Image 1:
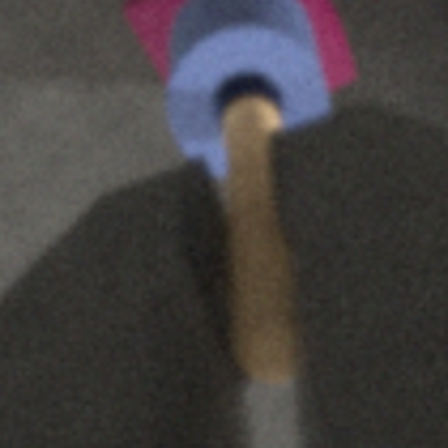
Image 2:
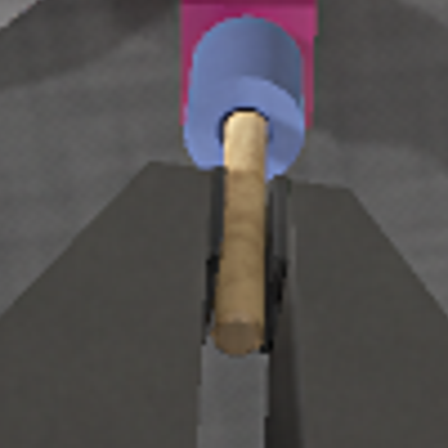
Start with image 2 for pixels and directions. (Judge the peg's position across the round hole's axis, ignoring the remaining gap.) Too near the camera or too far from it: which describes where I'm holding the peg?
Too near the camera.
